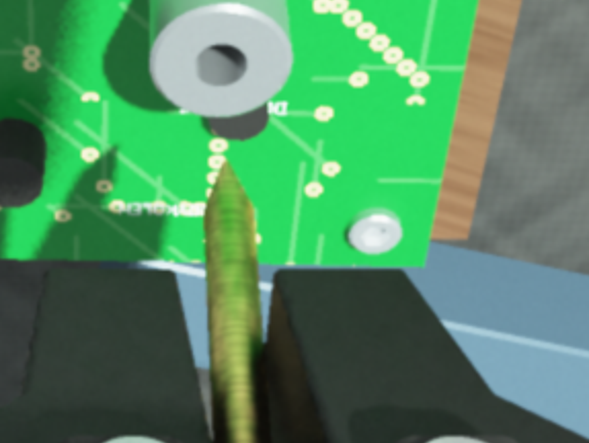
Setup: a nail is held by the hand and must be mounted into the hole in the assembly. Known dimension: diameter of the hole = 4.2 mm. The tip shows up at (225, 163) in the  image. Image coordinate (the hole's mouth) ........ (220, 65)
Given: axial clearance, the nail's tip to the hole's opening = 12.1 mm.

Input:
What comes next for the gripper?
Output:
It's lined up and straight, so slide it straight in.
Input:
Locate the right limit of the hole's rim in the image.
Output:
(247, 63)
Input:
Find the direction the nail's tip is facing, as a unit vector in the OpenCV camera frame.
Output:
[0.08, -0.68, 0.72]
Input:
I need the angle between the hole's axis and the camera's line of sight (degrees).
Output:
37°
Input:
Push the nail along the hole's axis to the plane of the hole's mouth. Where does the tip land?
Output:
(219, 63)
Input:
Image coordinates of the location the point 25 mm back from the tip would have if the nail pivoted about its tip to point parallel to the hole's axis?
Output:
(240, 425)
